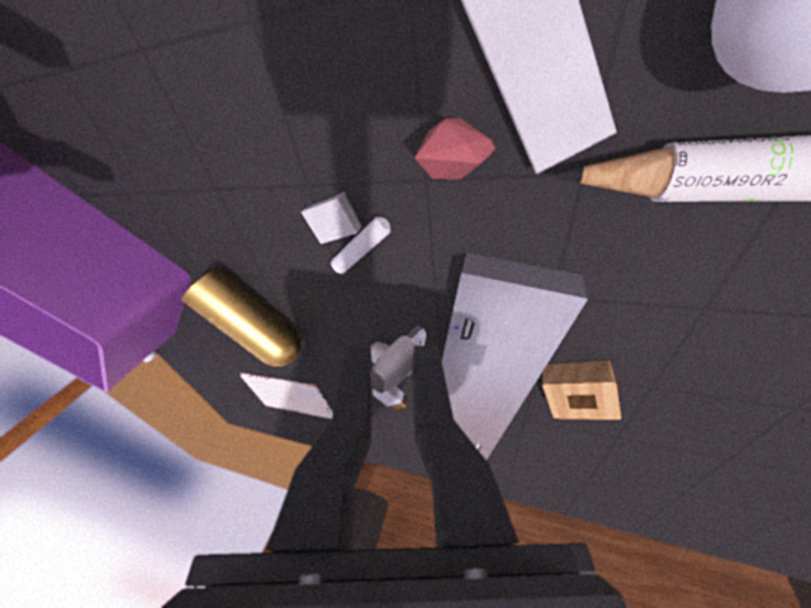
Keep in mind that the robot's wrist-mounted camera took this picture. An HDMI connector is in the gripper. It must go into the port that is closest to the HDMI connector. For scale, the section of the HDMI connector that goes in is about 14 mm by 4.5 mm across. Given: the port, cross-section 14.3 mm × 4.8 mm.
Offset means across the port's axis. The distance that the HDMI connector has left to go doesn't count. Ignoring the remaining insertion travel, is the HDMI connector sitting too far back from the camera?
No.
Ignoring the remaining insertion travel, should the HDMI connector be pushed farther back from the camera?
Yes.
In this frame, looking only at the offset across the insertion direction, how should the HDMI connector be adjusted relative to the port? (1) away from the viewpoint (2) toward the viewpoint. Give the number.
1
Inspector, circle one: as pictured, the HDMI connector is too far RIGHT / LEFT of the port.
Left
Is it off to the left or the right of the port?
left
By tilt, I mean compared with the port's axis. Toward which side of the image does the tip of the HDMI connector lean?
Right
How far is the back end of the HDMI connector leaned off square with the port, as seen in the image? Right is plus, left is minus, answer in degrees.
-20°
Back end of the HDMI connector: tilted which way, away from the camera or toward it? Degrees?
Toward the camera, 5°
